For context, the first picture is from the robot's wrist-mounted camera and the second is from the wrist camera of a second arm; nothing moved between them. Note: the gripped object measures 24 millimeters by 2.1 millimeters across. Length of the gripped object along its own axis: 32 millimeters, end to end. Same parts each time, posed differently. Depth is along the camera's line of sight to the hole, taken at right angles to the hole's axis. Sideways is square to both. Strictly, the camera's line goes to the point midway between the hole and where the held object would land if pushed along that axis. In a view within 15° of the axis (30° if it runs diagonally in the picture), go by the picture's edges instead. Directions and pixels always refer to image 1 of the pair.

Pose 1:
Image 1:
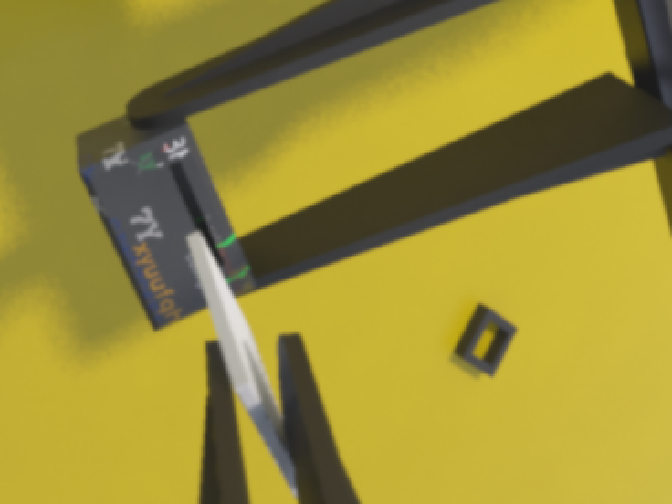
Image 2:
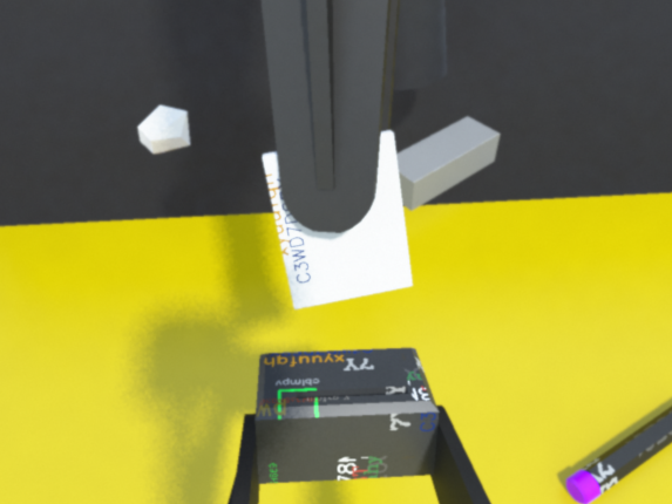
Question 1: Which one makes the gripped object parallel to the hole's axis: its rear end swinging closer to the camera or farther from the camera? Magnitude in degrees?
closer, 9.1°
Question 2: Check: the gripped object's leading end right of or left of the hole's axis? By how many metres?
0.000 m
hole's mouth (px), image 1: (197, 216)
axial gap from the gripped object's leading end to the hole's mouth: 0.024 m

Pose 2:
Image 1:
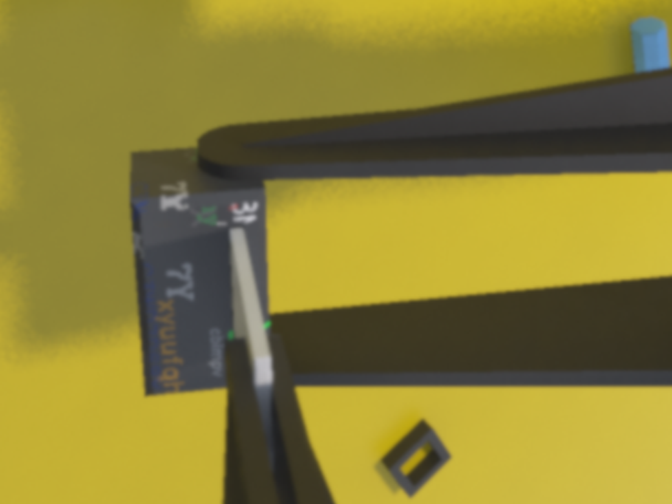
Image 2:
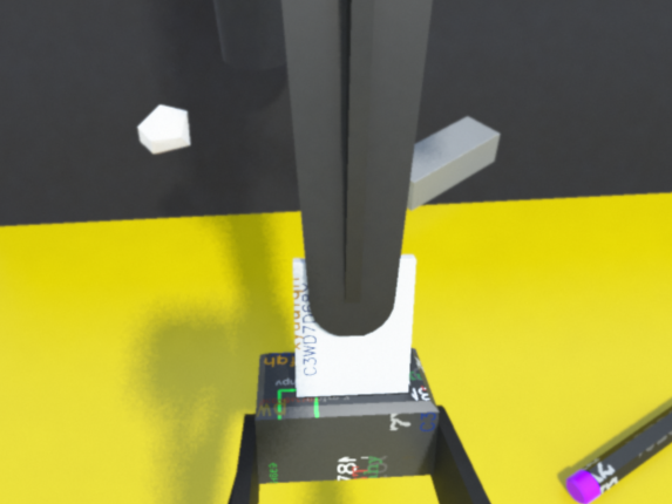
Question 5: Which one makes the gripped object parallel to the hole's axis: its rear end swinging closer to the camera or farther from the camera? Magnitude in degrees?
0.0°
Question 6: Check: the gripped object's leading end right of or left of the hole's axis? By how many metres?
0.000 m
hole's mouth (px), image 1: (238, 290)
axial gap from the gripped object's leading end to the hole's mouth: 0.000 m

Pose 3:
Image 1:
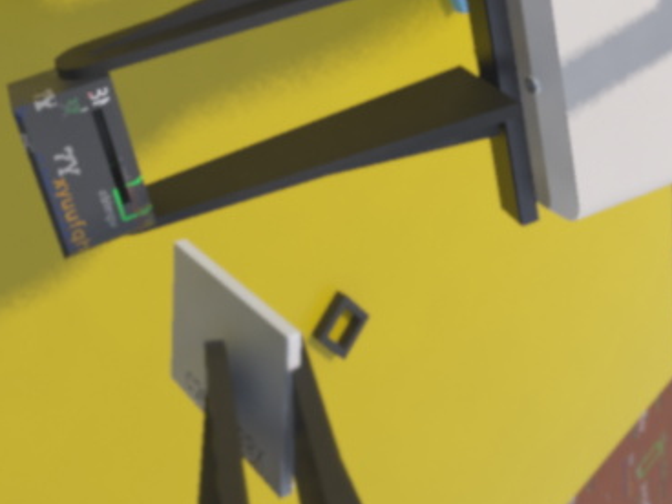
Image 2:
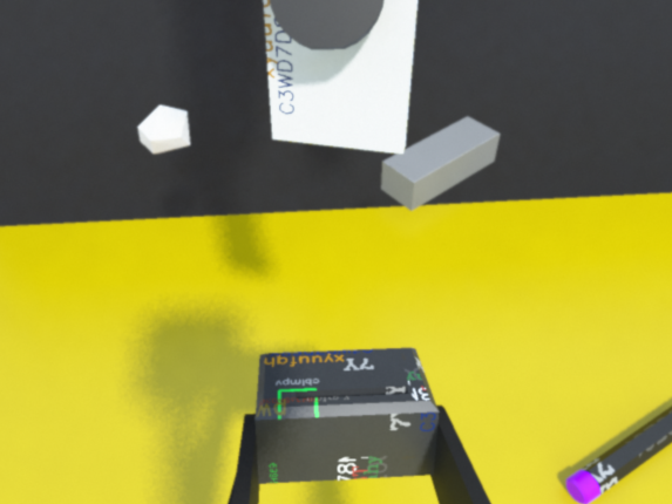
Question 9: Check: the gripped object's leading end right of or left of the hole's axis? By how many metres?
0.000 m
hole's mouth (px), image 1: (111, 157)
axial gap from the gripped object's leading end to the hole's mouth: 0.055 m

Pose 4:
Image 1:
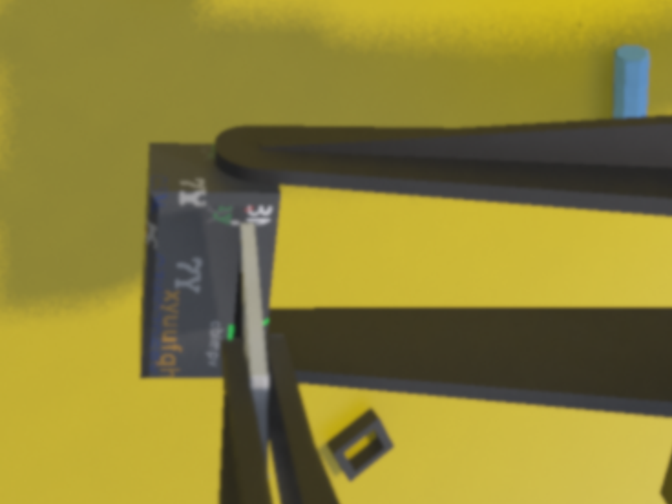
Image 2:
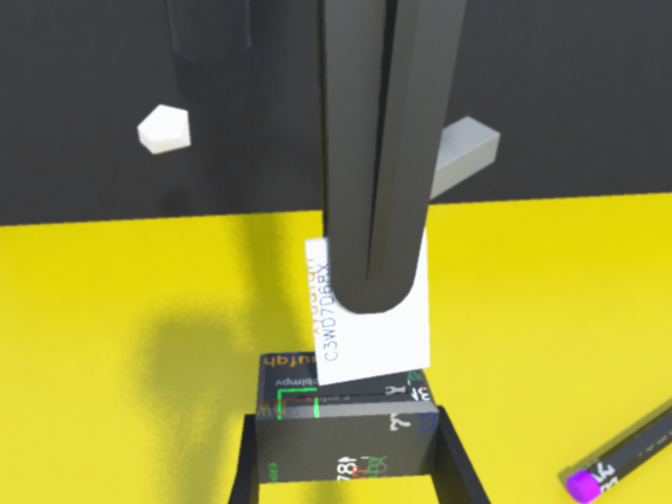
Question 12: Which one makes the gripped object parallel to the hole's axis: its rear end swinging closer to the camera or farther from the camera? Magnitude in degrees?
closer, 3.2°
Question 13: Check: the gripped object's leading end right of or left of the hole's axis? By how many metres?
right, 0.001 m
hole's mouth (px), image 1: (243, 288)
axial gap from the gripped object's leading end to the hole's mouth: 0.005 m

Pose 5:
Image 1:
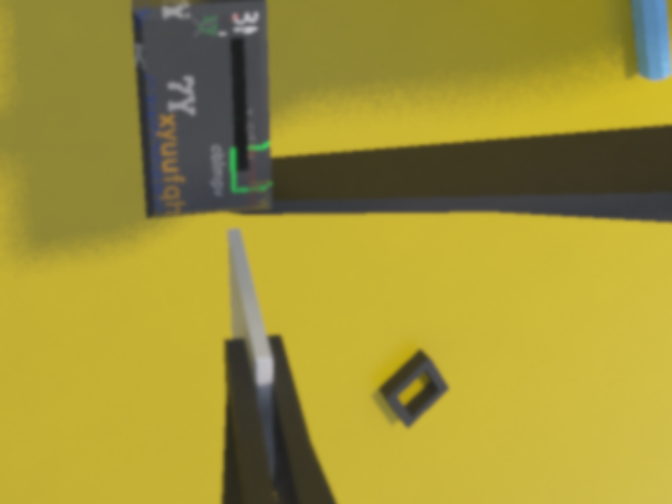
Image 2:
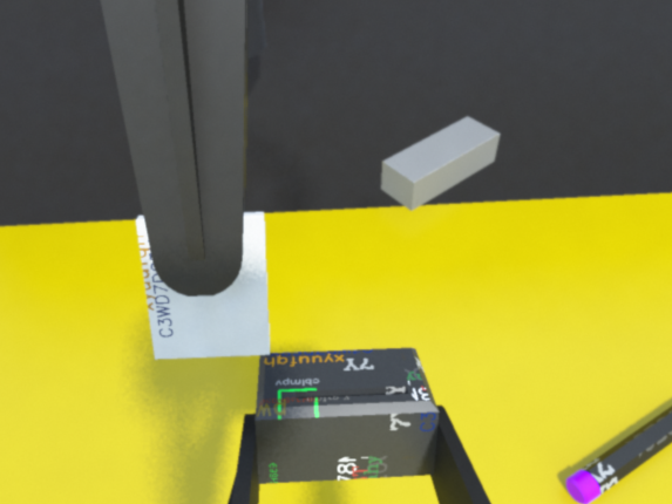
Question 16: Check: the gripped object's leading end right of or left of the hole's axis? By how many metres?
left, 0.008 m
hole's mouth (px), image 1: (239, 106)
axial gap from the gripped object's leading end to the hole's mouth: 0.009 m

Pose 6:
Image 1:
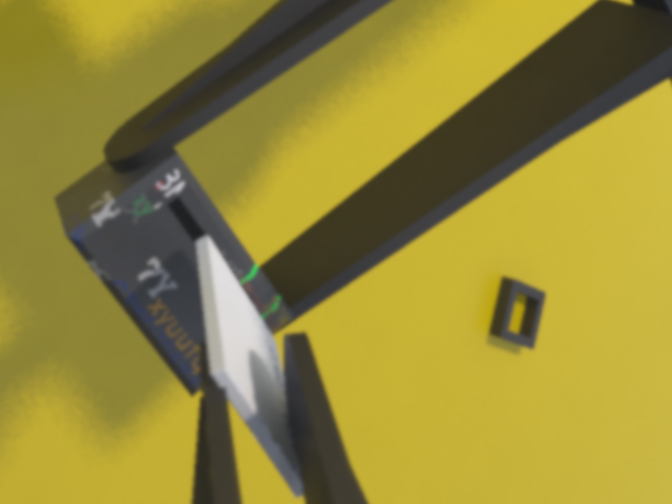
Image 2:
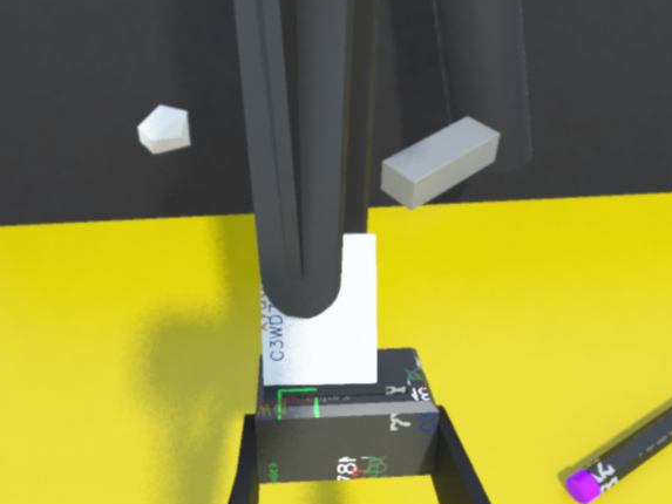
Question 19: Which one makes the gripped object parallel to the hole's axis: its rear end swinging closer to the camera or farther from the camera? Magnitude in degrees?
closer, 0.5°
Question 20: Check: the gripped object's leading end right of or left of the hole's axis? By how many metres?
0.000 m
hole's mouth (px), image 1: (211, 254)
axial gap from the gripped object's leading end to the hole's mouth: 0.003 m
